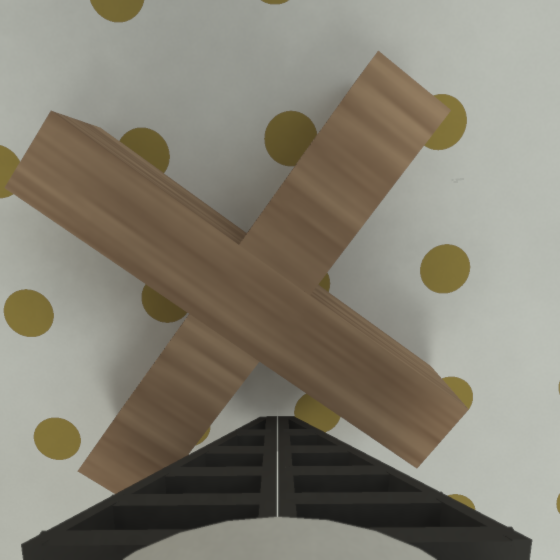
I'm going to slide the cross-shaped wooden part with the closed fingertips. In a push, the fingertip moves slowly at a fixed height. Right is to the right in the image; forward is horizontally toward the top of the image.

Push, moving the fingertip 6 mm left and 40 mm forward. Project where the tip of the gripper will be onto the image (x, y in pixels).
(252, 291)

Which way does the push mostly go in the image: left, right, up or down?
up

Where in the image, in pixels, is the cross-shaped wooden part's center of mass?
(252, 291)

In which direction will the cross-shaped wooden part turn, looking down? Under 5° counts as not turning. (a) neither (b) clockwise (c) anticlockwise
a
